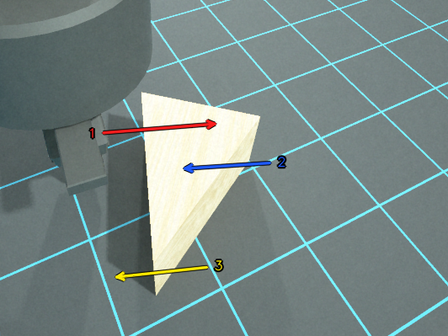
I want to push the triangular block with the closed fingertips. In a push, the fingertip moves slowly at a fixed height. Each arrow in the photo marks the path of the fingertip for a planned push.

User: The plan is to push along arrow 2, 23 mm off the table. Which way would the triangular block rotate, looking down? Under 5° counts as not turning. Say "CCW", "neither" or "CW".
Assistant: CCW
